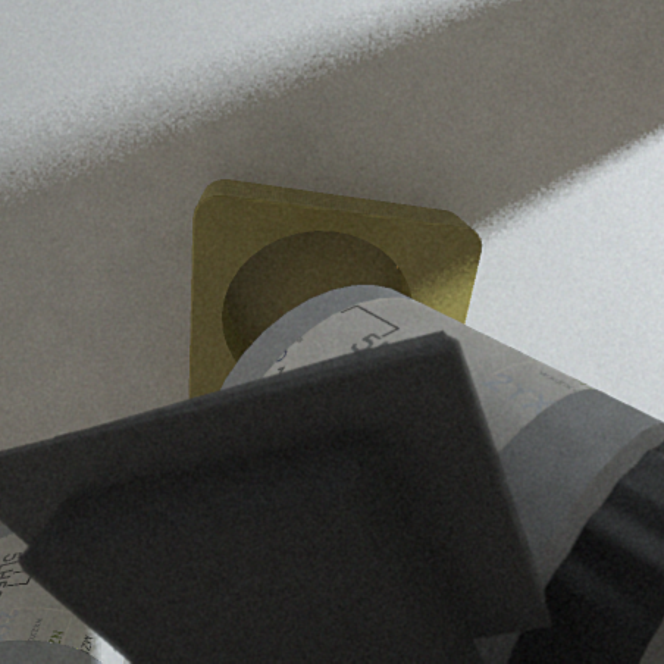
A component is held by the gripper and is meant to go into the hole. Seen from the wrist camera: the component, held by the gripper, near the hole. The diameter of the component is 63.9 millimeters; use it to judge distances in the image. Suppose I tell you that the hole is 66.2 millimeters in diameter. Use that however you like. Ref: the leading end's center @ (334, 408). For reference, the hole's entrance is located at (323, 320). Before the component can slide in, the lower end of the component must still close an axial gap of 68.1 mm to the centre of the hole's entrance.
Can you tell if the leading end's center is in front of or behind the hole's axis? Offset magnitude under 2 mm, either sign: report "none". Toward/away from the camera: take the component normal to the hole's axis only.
in front
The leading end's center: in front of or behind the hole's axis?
in front
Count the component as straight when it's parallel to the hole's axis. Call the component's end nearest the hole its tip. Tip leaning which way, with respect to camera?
Toward the camera.
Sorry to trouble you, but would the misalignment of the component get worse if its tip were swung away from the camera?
No
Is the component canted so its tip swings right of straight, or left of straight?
Left
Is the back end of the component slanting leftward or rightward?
It slants rightward.
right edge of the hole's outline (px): (412, 304)
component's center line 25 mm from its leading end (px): (403, 461)
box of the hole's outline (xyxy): [222, 230, 413, 398]
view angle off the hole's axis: 25.8°
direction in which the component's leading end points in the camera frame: [-0.73, -0.34, 0.59]
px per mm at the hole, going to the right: 2.9
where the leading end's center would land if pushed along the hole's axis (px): (314, 297)
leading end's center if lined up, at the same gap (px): (345, 437)
